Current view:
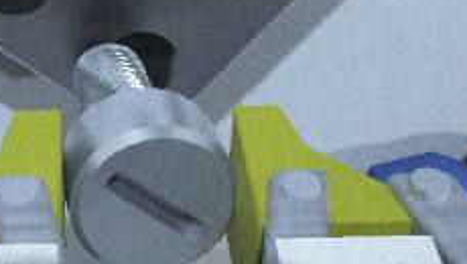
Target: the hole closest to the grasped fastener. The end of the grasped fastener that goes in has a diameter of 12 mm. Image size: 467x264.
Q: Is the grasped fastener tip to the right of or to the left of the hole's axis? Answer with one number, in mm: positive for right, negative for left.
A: -5.7

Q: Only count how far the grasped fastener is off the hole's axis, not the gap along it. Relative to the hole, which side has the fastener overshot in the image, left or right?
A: Left

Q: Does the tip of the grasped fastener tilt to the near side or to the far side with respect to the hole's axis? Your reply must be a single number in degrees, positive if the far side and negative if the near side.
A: +7

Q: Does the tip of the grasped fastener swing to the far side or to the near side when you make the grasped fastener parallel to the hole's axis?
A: near side

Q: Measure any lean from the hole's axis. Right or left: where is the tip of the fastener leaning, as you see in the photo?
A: left

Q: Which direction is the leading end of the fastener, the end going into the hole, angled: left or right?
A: left

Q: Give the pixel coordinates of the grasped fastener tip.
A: [107, 75]

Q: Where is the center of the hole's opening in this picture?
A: [141, 64]

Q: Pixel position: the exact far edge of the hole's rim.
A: [145, 95]

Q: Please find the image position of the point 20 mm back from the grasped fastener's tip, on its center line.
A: [129, 134]

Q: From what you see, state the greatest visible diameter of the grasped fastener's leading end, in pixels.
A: 70

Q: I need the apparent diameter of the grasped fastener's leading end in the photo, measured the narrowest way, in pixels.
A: 62

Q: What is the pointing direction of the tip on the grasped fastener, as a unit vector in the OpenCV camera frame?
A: [-0.11, -0.39, 0.91]

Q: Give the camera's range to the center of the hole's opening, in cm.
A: 18.3 cm

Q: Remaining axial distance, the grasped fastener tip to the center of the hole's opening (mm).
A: 2.7 mm

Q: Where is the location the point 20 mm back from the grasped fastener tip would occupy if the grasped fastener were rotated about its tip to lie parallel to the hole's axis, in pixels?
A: [118, 149]

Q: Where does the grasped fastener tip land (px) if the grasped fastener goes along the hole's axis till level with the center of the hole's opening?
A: [106, 65]

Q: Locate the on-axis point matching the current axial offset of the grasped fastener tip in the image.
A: [142, 73]
